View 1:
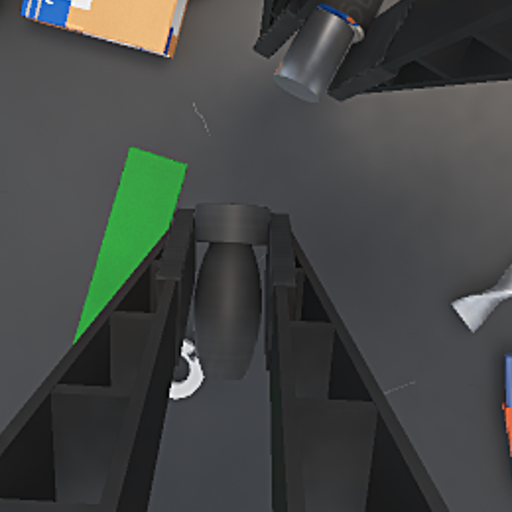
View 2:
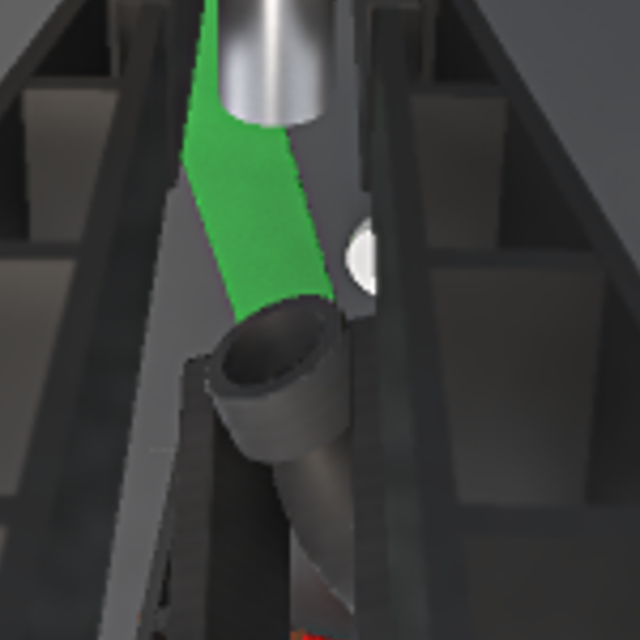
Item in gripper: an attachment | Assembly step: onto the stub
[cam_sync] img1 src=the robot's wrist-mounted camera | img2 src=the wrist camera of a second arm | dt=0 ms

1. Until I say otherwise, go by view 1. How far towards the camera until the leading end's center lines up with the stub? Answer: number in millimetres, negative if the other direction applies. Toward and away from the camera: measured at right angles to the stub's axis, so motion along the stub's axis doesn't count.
-1

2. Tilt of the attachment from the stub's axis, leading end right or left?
left

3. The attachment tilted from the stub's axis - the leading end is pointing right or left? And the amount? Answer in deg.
left, 25°
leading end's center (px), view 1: (233,206)
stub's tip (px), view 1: (296,89)
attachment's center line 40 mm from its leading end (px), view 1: (223,376)
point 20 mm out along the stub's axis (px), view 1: (258,159)
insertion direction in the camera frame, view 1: [0.48, -0.87, 0.11]
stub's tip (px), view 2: (276,94)
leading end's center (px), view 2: (273,345)
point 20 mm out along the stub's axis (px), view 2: (274,244)
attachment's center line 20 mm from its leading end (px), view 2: (340,476)
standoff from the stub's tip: 33 mm
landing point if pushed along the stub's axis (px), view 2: (275,101)
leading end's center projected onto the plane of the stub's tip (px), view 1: (297,88)
